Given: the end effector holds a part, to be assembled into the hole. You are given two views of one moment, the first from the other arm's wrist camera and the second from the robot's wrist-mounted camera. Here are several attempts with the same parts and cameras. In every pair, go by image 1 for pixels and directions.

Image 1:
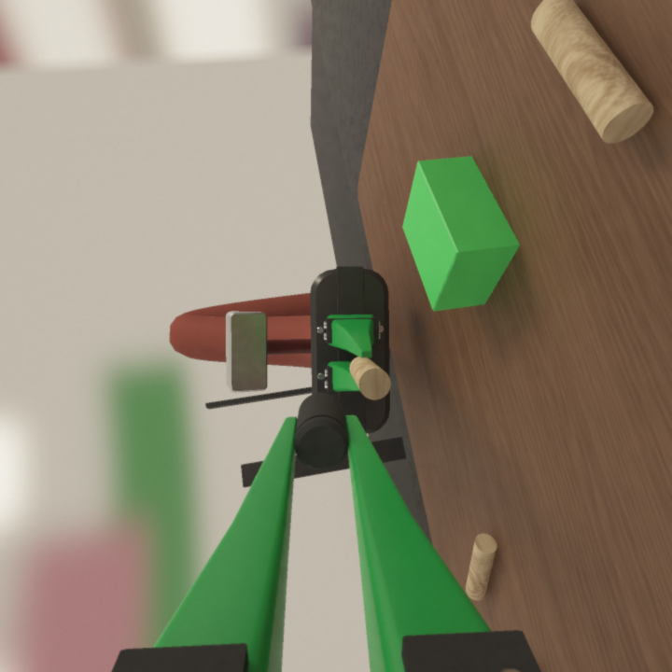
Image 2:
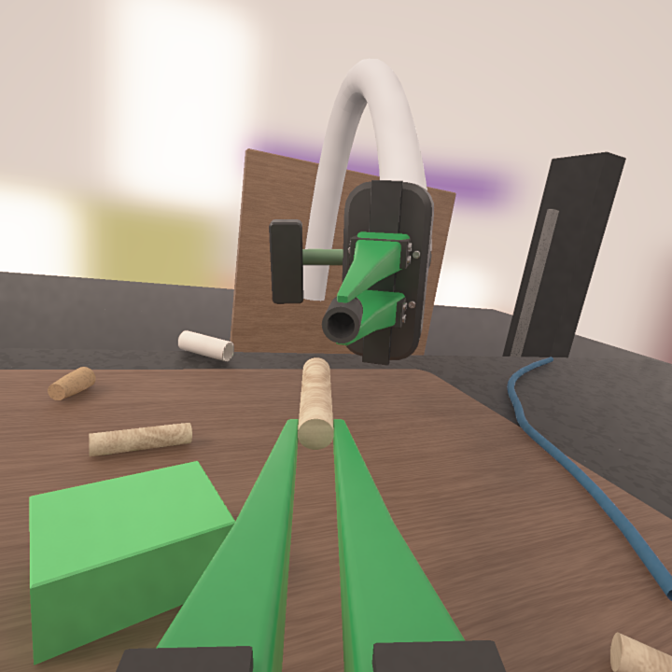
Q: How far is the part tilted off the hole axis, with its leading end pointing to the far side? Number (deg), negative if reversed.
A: -9
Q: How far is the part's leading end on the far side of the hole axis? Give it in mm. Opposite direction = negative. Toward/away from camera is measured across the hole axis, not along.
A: -5.8
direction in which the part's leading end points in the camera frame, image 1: [0.03, 0.04, -1.00]

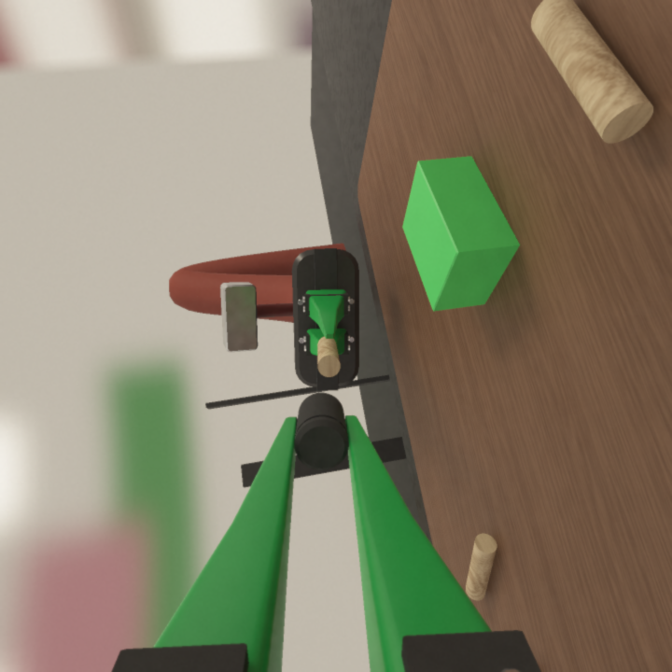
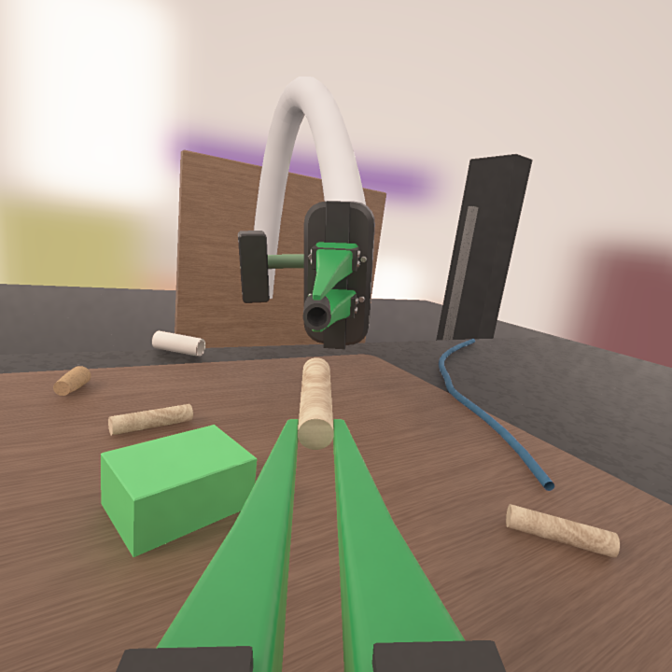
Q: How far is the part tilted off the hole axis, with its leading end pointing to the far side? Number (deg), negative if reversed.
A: 0
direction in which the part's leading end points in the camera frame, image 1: [0.04, 0.19, -0.98]

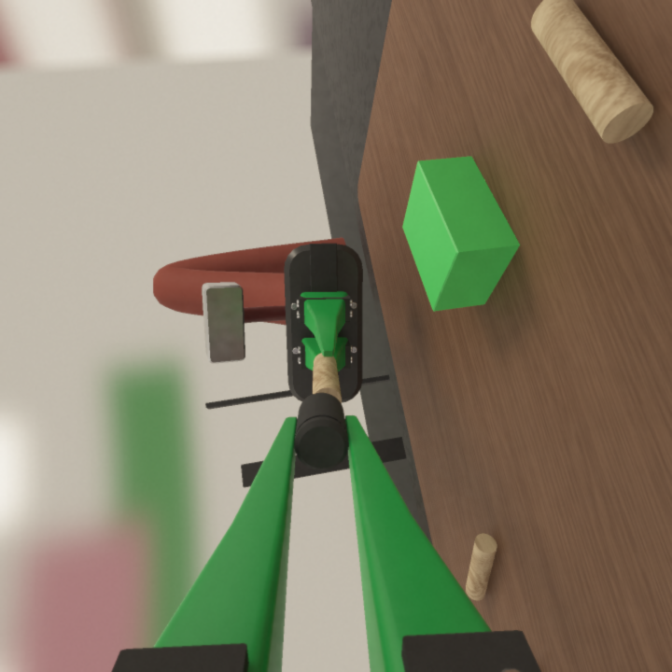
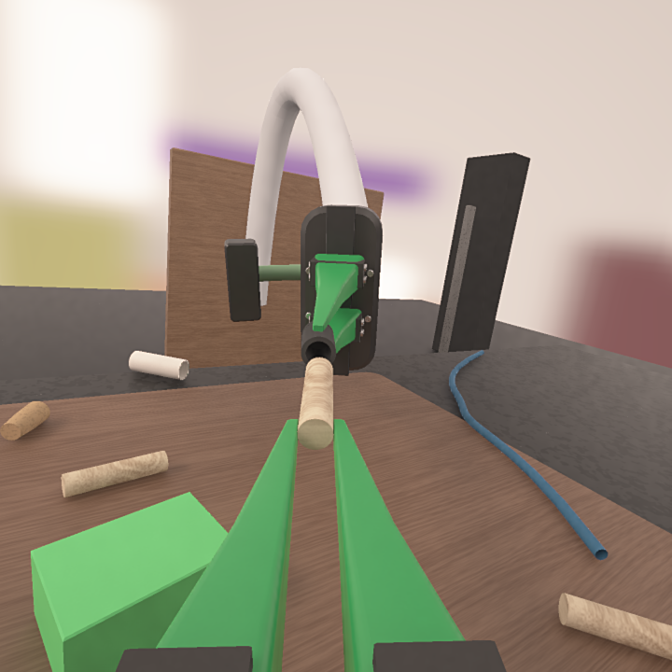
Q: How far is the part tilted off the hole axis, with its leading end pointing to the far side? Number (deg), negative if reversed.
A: +2
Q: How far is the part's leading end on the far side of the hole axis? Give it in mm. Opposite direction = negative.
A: +0.3
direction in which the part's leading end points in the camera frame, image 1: [0.04, 0.23, -0.97]

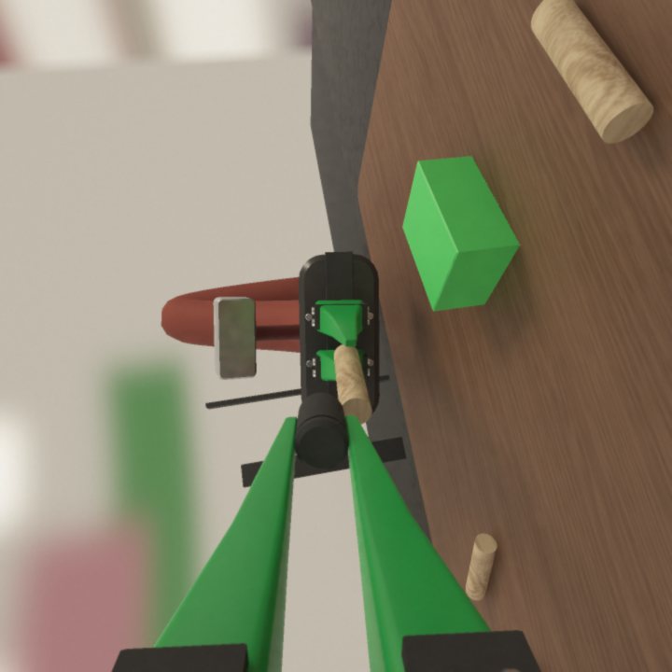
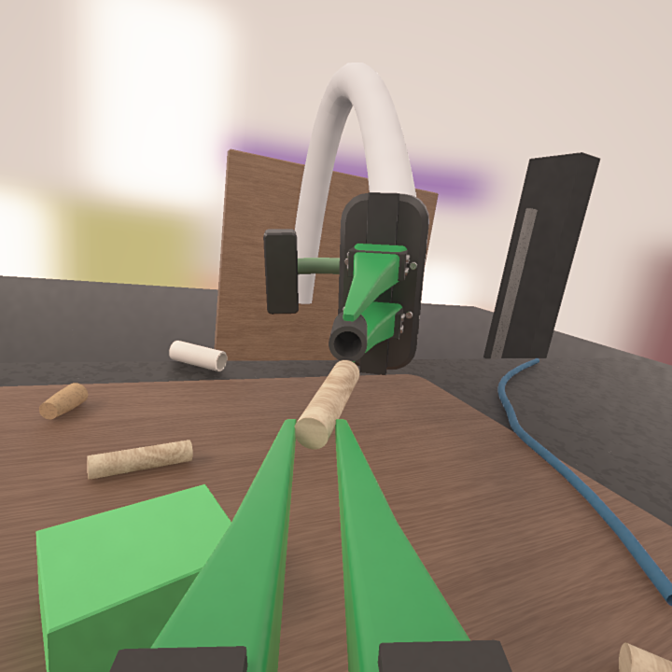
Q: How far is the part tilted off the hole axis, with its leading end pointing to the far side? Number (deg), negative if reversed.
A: +10
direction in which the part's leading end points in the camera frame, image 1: [0.05, 0.37, -0.93]

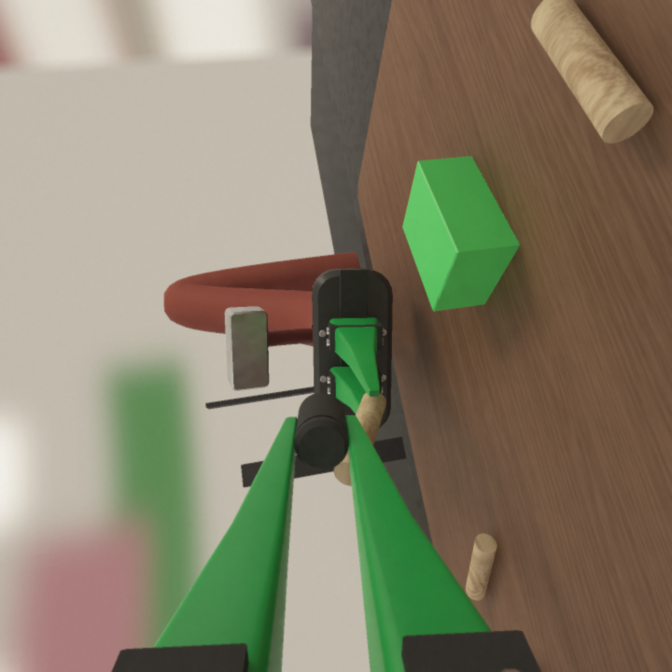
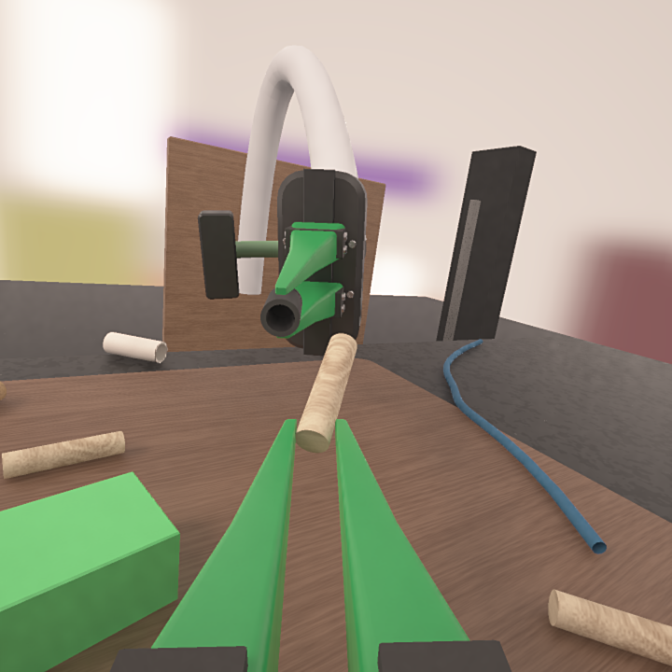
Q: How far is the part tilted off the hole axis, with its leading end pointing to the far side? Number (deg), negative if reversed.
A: +14
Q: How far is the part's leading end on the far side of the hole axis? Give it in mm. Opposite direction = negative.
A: +27.3
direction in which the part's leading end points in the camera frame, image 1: [-0.28, 0.43, -0.86]

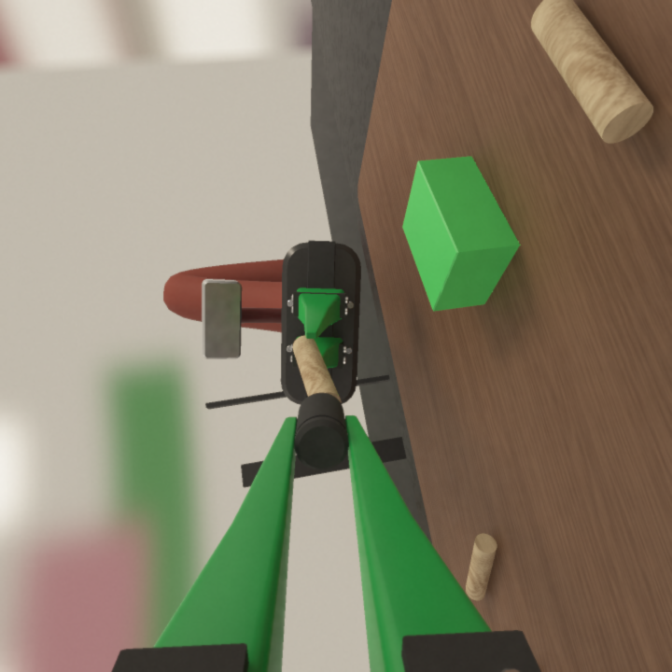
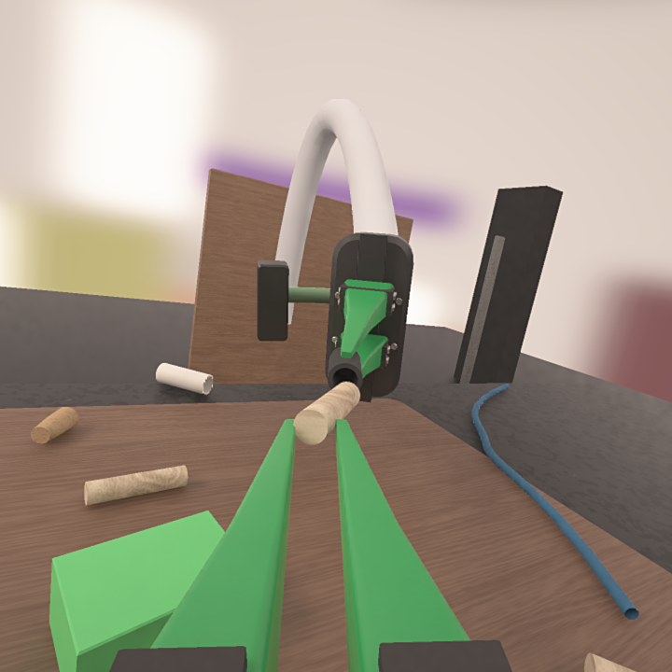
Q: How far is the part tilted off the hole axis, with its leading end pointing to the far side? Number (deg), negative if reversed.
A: +16
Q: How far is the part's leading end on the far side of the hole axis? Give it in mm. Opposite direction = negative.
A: +1.1
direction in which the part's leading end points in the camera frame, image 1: [0.24, 0.44, -0.87]
